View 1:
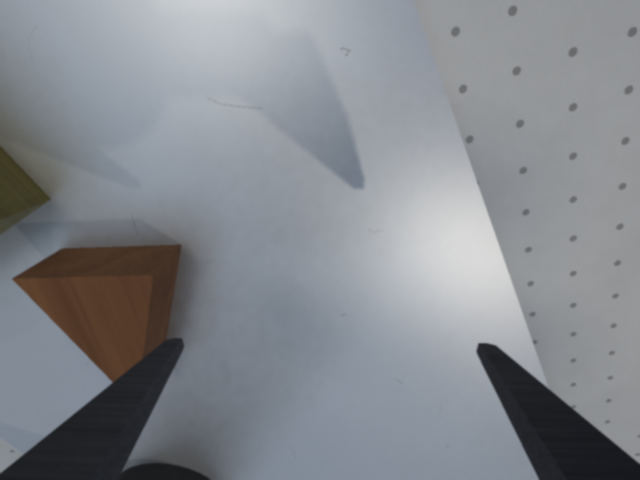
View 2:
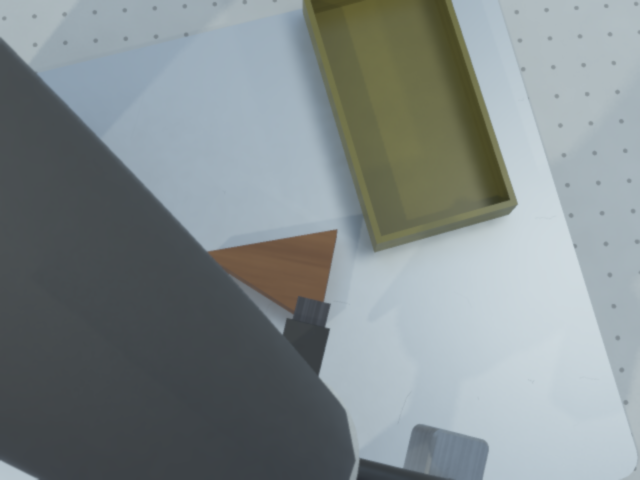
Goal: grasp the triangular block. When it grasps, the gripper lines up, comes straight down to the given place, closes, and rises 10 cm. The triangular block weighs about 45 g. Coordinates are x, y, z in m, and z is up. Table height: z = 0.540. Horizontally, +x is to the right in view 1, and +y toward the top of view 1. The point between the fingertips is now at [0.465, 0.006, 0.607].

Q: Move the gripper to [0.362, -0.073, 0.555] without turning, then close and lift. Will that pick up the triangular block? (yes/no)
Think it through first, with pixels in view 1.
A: Open fingertips: [68, 380] and [229, 383]
Their height above the table: 0.015 m
Way in: clear.
The fingers overlap it by 0.014 m from their tips.
Width at the pads: 0.003 m
Once gripped, the pads press on it about 20° from head-on.
Weight: about 45 g
Center of mass: [121, 307], 0.052 m horizontally from the middle of where it's gripped
The pads can hold that.
Answer: yes
